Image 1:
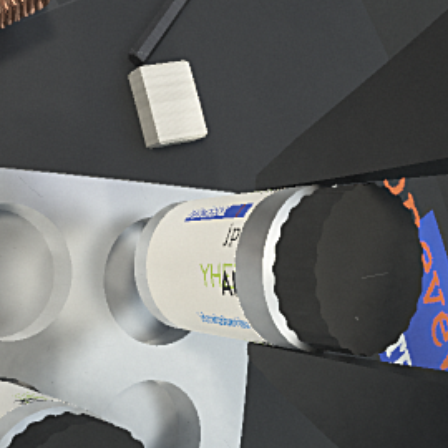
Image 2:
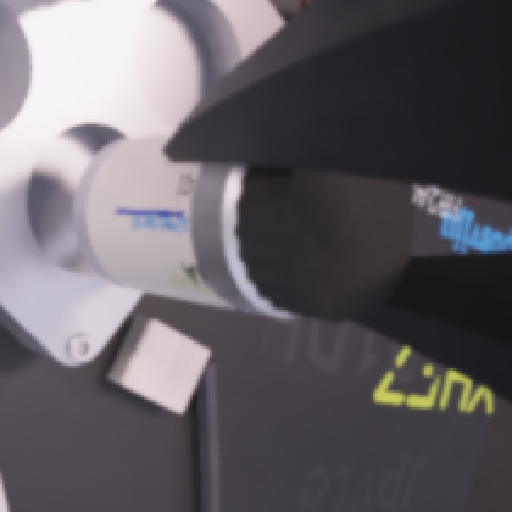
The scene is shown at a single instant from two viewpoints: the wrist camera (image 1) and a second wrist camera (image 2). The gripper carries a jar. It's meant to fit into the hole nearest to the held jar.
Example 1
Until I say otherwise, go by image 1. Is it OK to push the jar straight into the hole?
No. Swing the jar's tail end 3.3° toward the top of the picture, pivoting on its leading end. Shift the jar 4 mm toward the bottom of the picture. Then slide it straight in.
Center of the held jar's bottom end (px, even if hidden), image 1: [184, 264]
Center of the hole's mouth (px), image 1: [160, 280]
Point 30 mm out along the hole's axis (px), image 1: [221, 277]
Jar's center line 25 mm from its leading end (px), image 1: [239, 266]
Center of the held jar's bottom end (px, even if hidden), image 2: [132, 212]
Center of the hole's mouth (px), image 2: [92, 198]
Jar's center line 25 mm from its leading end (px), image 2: [197, 215]
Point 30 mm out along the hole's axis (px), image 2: [168, 205]
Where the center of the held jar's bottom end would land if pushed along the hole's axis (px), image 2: [102, 209]
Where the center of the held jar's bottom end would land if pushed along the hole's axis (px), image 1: [160, 266]
